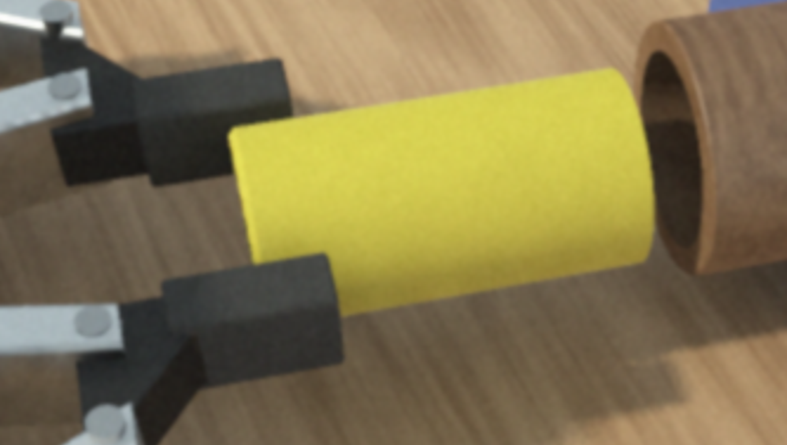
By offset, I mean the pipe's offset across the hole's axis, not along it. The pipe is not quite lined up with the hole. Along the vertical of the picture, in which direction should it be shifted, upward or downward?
Upward
